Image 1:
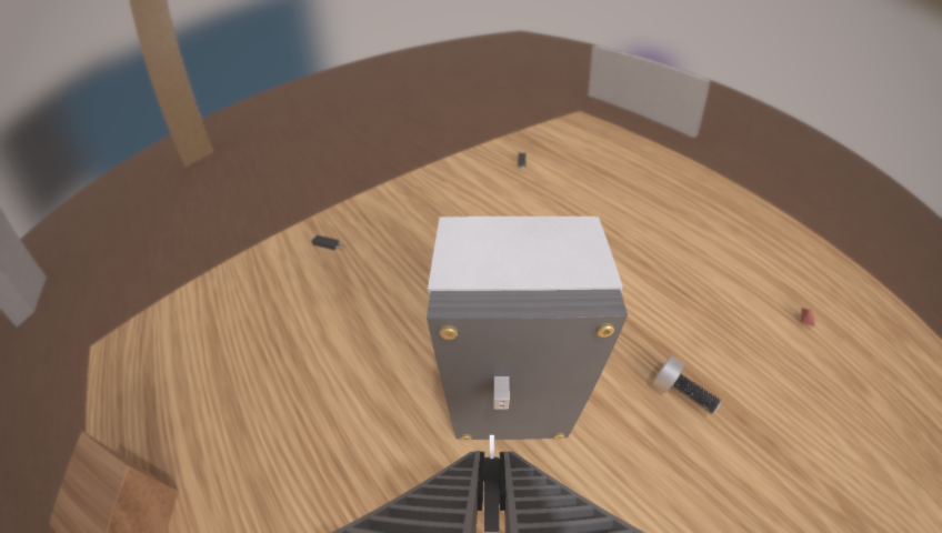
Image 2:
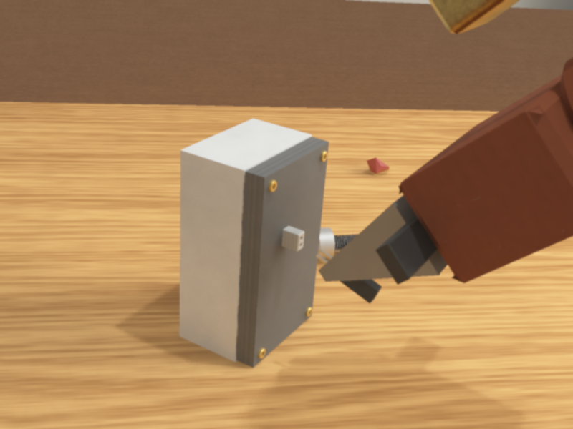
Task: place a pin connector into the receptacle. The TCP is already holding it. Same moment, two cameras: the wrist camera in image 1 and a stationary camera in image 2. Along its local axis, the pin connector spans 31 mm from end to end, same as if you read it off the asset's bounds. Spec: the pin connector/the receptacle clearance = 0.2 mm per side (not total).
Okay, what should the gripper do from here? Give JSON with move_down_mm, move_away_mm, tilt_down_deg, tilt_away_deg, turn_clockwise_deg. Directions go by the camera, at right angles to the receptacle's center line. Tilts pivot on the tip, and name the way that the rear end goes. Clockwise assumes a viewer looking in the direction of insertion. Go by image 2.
{"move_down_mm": -2.1, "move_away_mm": 2.3, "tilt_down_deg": -17, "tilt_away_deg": -12, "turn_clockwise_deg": 0}
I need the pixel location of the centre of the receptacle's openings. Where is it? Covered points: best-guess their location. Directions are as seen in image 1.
(501, 404)
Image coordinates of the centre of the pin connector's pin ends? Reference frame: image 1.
(491, 435)
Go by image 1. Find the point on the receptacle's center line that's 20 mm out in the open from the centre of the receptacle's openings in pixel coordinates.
(501, 462)
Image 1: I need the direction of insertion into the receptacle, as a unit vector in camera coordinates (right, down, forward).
[0.04, -0.70, 0.72]
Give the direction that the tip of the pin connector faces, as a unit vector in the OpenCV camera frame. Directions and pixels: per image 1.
[0.00, -0.90, 0.43]
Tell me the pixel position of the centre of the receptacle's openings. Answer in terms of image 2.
(301, 241)
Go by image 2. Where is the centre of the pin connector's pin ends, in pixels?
(318, 252)
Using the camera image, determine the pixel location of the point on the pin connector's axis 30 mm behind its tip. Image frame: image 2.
(373, 293)
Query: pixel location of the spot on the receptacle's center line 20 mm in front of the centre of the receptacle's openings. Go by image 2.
(340, 255)
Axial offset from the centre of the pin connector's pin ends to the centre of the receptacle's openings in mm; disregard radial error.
10.6 mm
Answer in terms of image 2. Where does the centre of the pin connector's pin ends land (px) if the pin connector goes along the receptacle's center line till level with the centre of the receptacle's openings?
(297, 245)
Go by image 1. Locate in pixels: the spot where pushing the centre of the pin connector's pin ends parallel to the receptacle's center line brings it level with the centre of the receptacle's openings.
(492, 405)
